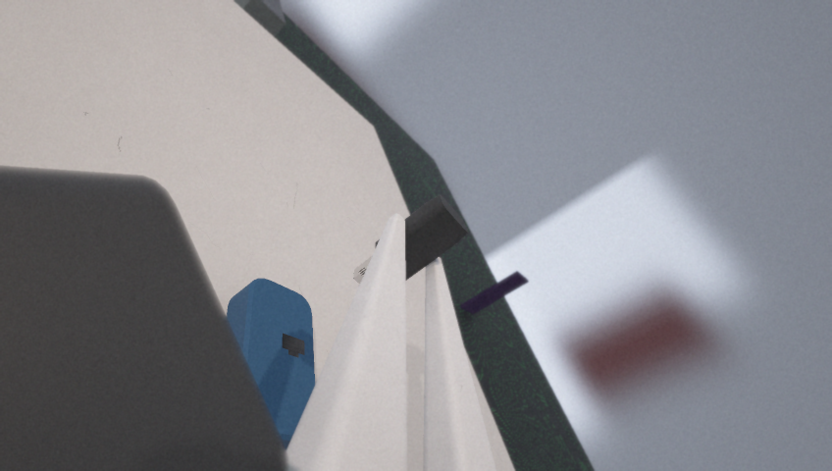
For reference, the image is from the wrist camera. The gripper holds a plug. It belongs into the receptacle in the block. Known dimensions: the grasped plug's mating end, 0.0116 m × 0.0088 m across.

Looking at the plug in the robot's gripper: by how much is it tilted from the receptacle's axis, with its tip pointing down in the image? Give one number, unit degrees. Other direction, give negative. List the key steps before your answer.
Tip at (362, 282)
30 mm back along its center line: (416, 241)
If it were straight, that would be at (417, 244)
The difference has a component of 2.6 px up in the image
At about 2.47 px/mm, that's 2.6 / 2.47 = 1.1 mm
Its tail end leans asin(1.1 / 30) = 2° that way, so its tip points down in the image
Answer: 2
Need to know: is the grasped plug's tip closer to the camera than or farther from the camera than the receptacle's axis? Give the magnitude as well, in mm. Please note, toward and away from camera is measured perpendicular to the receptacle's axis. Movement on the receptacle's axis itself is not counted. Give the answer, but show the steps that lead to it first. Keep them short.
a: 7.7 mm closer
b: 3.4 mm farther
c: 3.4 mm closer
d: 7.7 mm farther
Tip at (362, 282), receptacle at (293, 344)
Gap along the axis ≈ 41.5 mm
Pushed straight in, it lands at (297, 328)
Its miss has a component of 11.8 px farther from the camera
Scale that way ≈ 1.53 px/mm
Offset = 11.8 / 1.53 = 7.7 mm
Answer: d
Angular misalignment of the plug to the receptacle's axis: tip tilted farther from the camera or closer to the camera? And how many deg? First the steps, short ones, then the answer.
Tip at (362, 282)
30 mm back along its center line: (416, 241)
If it were straight, that would be at (417, 244)
The difference has a component of 1.0 px farther from the camera
At about 0.78 px/mm, that's 1.0 / 0.78 = 1.3 mm
Its tail end leans asin(1.3 / 30) = 2° that way, so its tip points closer to the camera
Answer: closer, 2 deg
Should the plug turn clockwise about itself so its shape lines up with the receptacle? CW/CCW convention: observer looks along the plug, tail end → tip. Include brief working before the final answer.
Across its tip, its midline runs from (353, 274) to (372, 290)
Matched to the receptacle, that would run from (353, 276) to (371, 287)
So it's rolled about 17° clockwise
Answer: no
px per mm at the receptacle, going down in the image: 2.3
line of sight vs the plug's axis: 64 deg
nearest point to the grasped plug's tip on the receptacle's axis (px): (362, 297)
